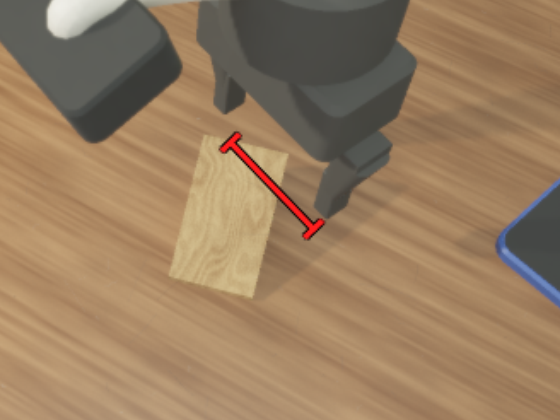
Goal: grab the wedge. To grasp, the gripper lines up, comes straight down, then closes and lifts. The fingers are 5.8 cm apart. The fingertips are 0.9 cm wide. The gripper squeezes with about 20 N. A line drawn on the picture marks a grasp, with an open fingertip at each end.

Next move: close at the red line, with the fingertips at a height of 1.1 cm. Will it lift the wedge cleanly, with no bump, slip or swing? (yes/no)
no
